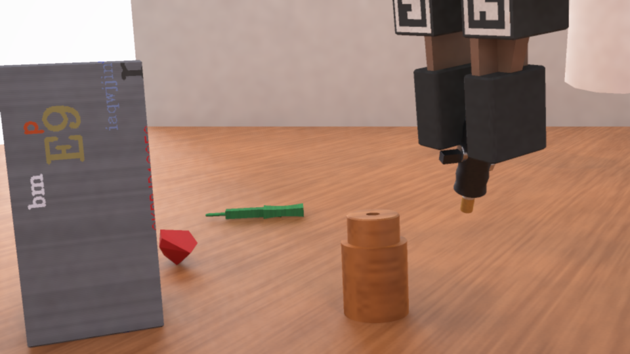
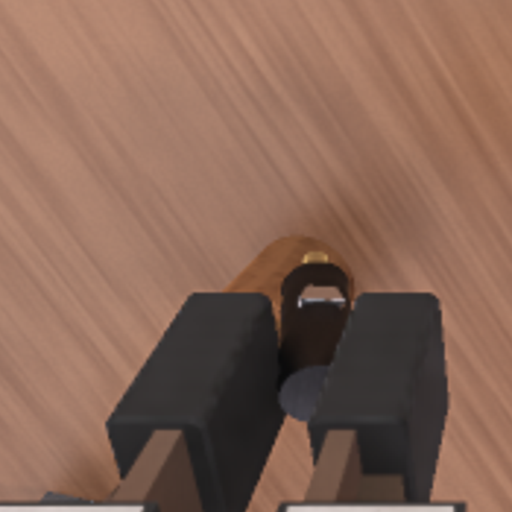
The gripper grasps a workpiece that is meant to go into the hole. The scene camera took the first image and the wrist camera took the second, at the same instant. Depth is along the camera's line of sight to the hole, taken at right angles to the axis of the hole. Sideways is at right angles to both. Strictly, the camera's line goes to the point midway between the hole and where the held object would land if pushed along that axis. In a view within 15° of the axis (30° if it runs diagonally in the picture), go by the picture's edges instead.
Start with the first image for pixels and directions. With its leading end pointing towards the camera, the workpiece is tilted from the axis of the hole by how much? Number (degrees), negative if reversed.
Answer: -22

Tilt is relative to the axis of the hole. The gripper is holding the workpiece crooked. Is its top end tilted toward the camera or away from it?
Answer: toward

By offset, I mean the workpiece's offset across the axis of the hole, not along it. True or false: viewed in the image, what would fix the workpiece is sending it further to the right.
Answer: False

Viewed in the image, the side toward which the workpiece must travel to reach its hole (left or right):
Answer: Left

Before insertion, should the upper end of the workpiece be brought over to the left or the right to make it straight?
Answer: left

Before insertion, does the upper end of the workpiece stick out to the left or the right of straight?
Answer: right
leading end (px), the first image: (466, 210)
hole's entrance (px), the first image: (372, 214)
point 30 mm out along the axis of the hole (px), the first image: (369, 111)
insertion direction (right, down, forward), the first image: [0.05, 0.99, 0.15]
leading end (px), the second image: (315, 260)
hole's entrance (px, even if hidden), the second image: (227, 376)
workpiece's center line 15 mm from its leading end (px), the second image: (316, 324)
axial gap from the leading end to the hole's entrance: 0.8 mm
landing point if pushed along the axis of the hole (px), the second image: (317, 258)
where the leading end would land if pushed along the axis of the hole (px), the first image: (466, 212)

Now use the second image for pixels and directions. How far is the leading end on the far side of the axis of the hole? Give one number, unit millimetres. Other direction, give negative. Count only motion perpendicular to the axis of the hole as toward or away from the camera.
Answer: -26.8

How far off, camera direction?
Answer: 26.8 mm too close to the camera.
